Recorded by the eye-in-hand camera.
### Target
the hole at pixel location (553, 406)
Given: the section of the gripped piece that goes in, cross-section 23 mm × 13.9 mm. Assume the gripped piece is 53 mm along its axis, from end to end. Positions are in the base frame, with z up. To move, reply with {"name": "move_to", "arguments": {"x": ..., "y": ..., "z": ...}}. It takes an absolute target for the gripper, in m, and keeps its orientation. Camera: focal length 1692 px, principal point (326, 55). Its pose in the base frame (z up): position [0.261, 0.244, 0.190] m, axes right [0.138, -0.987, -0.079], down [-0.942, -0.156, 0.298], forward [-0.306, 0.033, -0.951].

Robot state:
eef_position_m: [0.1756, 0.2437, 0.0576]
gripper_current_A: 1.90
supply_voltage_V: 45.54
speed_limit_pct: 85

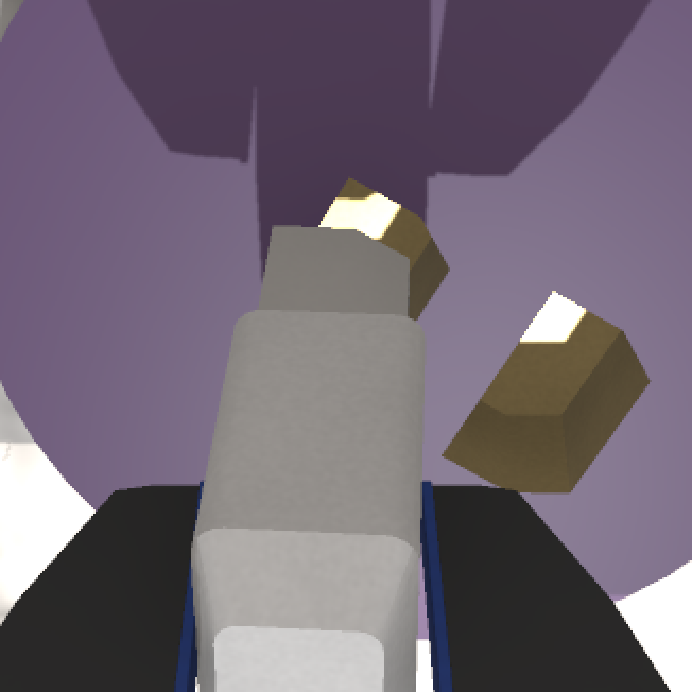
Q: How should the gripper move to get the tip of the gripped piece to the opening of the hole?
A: {"name": "move_to", "arguments": {"x": 0.1650, "y": 0.2191, "z": 0.0491}}

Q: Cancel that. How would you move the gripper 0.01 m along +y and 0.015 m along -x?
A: {"name": "move_to", "arguments": {"x": 0.1606, "y": 0.2537, "z": 0.0576}}
